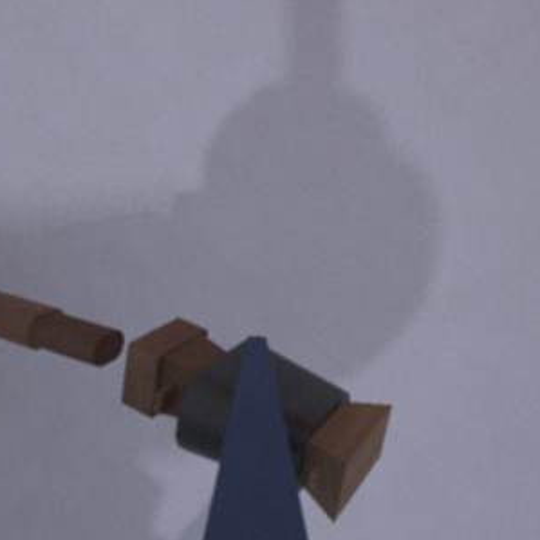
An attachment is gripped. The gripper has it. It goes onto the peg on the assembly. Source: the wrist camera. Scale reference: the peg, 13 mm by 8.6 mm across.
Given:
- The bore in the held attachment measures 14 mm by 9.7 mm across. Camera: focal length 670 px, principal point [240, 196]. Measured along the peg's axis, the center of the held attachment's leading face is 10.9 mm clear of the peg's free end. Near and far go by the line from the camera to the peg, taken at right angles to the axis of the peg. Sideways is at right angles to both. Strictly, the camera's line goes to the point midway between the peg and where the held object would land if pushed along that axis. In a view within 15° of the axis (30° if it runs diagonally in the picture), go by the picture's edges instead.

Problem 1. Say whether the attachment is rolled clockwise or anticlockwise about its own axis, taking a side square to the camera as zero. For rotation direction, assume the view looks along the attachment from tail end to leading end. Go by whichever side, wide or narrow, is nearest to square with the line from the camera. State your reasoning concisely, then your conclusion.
Across its leading end, its midline runs from [146, 387] to [154, 328]
Square to the camera, that would run from [135, 390] to [165, 327]
So it's rolled about 34° anticlockwise
So: Anticlockwise
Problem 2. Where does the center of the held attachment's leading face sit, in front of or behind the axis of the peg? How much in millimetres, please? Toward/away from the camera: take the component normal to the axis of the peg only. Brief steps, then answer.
Leading end at [150, 358], peg at [109, 348]
Gap along the axis ≈ 10.9 mm
Pushed straight on, it lands at [117, 348]
Its miss has a component of 8.0 px away from the viewer
Scale that way ≈ 2.15 px/mm
Offset = 8.0 / 2.15 = 3.7 mm
So: 3.7 mm behind
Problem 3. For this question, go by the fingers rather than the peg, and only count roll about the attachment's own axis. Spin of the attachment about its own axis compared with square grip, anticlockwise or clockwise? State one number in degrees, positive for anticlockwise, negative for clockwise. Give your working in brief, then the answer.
Across its leading end, its midline runs from [146, 387] to [154, 328]
Square in the fingers, that would run from [152, 383] to [149, 331]
So it's rolled about 15° clockwise
So: -15
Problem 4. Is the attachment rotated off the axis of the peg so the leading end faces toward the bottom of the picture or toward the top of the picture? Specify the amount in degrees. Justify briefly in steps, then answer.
Leading end at [150, 358]
50 mm back along its center line: [324, 440]
If it were straight, that would be at [331, 414]
The difference has a component of 27.2 px toward the bottom of the picture
At about 4.61 px/mm, that's 27.2 / 4.61 = 5.9 mm
Its tail end leans asin(5.9 / 50) = 7° that way, so its leading end points toward the top of the picture
So: 7 degrees up
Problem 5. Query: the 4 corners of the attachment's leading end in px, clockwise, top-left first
[127, 342], [179, 315], [171, 372], [119, 404]
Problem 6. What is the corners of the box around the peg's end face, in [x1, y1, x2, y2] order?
[92, 329, 124, 367]
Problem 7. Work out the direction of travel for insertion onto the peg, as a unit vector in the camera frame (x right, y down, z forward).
[-0.88, -0.14, 0.46]
